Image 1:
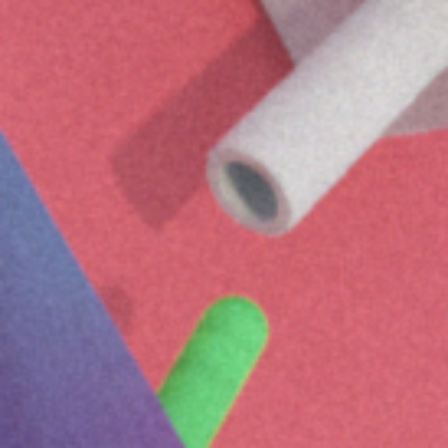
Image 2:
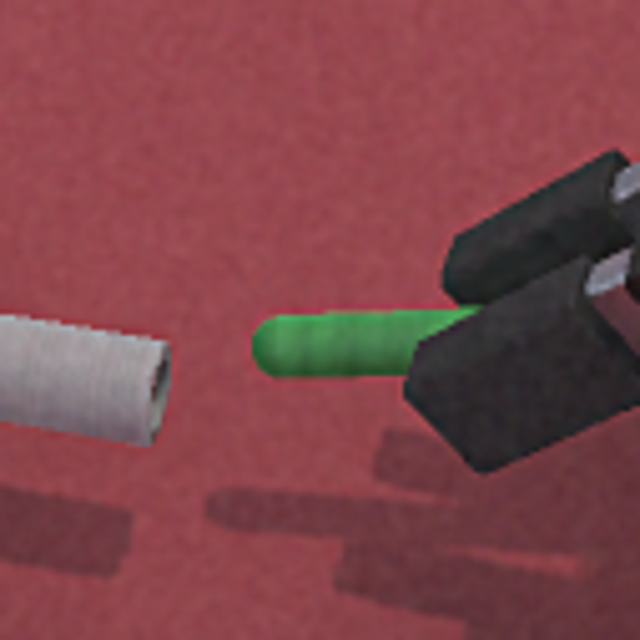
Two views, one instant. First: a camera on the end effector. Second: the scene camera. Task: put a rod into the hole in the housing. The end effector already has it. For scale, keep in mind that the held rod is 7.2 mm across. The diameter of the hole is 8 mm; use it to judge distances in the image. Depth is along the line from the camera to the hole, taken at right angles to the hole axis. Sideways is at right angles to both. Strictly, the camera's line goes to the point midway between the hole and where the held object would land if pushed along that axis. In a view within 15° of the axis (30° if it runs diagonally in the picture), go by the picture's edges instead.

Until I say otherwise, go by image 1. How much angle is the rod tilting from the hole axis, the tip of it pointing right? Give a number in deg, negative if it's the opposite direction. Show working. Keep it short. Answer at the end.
Tip at (247, 305)
10 mm back along its center line: (206, 376)
If it were straight, that would be at (189, 367)
The difference has a component of 18.1 px right
At about 9.87 px/mm, that's 18.1 / 9.87 = 1.8 mm
Its back end leans asin(1.8 / 10) = 10° that way, so its tip points left
=> -10
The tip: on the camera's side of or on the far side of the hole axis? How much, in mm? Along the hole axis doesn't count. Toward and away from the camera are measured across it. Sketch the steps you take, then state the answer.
Image 1: tip at (247, 305), hole at (247, 192)
Image 2: tip at (251, 348), hole at (160, 395)
Let g be the gap along the axis, d the offset away from image 1's camera, and s the offset to the right in image 1
s ≈ 8.3 mm
In image 1 it looks 8.4 mm out along the axis: 0.82 g + 0.57 d - 0.02 s = 8.4
In image 2 it looks 9.3 mm out along the axis: 0.98 g + 0.17 d + 0.06 s = 9.3
Solving: g = 8.5 mm, d = 2.8 mm
=> Far side, 2.8 mm
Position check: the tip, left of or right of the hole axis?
Right
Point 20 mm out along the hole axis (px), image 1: (130, 310)
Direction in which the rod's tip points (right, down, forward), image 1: [0.44, -0.72, 0.54]
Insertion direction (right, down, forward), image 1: [0.60, -0.63, 0.49]
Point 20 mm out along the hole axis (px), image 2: (336, 425)
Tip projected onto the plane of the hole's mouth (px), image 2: (178, 336)
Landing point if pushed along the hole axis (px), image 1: (293, 256)
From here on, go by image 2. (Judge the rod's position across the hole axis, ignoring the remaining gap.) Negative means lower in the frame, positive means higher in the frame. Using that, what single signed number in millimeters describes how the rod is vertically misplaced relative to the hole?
+6.9 mm
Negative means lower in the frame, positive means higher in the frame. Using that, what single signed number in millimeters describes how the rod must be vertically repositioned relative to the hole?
-6.9 mm
